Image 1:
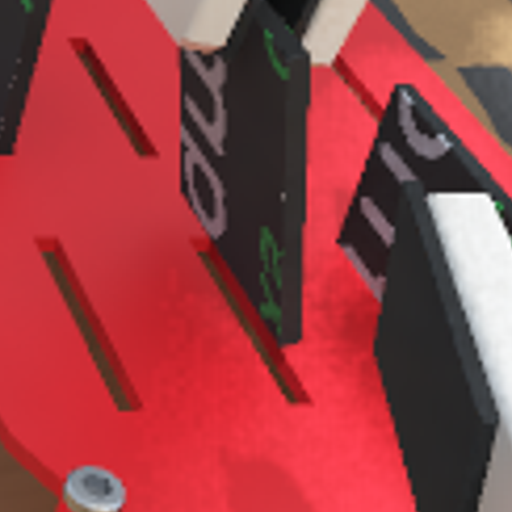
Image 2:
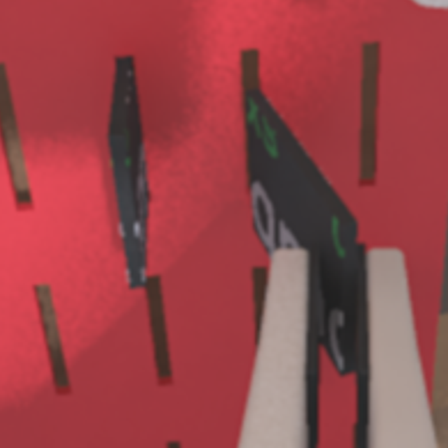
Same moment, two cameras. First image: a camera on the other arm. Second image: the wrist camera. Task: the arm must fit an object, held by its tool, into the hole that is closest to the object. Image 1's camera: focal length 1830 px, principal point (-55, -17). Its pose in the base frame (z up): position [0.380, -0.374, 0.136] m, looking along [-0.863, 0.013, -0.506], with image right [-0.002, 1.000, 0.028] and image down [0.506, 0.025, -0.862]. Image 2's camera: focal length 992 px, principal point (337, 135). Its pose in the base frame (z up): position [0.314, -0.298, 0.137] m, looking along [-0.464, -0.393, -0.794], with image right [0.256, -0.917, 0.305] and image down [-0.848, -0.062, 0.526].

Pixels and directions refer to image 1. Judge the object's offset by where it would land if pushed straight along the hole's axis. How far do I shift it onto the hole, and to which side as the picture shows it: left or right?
2 mm to the right
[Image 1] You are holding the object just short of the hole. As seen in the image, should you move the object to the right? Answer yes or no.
Yes
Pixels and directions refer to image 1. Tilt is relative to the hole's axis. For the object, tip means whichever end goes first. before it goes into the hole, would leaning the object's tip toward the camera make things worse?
no
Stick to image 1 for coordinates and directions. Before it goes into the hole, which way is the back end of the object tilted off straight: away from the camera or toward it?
The back end is tilted 10° toward the camera.
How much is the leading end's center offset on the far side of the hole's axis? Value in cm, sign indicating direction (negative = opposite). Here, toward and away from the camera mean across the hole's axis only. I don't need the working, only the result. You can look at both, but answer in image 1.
0.3
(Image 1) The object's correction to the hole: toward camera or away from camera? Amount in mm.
Toward camera, 3 mm.
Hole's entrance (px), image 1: (247, 316)
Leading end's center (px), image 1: (237, 264)
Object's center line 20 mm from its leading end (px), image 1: (239, 95)
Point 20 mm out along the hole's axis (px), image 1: (309, 142)
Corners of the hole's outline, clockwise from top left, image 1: (187, 237), (211, 237), (314, 404), (289, 405)
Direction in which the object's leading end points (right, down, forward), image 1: [0.08, 0.85, 0.53]
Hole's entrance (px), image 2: (252, 125)
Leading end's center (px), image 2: (255, 161)
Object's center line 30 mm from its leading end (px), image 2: (342, 293)
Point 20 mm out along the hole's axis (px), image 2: (262, 210)
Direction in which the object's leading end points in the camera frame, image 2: [-0.41, -0.51, 0.76]
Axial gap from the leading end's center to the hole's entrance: 0.3 cm
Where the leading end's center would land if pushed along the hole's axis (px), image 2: (254, 149)
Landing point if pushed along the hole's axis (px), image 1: (229, 288)
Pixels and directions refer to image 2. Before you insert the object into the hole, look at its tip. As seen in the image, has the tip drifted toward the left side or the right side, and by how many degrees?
The left side, 16 degrees
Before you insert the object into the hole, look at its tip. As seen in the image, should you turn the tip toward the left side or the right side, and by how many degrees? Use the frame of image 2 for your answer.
The right side, 16 degrees
